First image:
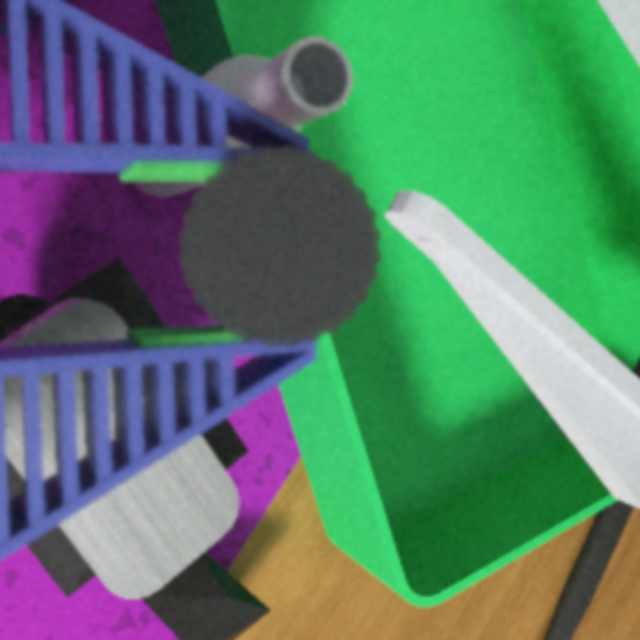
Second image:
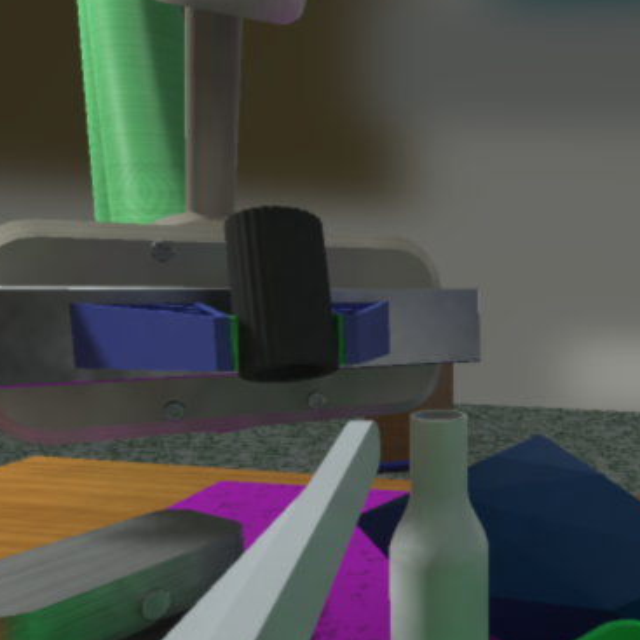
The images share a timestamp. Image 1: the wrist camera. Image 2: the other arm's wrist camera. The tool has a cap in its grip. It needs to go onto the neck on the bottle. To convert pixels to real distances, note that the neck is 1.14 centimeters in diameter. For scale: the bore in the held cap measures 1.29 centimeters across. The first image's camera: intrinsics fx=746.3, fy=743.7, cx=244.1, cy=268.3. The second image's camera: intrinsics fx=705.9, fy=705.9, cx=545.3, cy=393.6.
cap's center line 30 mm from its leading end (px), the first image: [280, 247]
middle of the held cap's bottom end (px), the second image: [290, 372]
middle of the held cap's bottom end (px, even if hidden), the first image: [272, 251]
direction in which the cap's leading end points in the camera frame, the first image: [0.01, -0.01, 1.00]
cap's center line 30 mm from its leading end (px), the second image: [274, 226]

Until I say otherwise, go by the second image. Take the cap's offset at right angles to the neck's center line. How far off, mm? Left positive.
28 mm
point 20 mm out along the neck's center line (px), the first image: [391, 36]
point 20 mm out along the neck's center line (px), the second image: [437, 314]
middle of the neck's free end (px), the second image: [438, 414]
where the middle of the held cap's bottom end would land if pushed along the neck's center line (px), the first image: [249, 252]

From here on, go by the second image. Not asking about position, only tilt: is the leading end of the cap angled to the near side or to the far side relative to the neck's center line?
near side

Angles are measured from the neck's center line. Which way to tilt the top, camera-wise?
Toward the camera.

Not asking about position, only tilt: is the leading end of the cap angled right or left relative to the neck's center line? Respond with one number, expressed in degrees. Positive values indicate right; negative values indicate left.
5

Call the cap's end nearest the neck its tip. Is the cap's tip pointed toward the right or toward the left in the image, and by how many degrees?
Toward the right, 5°
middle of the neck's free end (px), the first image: [319, 75]
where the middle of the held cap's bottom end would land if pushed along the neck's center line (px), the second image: [292, 415]

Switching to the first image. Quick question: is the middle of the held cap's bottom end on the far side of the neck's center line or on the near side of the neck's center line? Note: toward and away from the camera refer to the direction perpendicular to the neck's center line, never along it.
near side
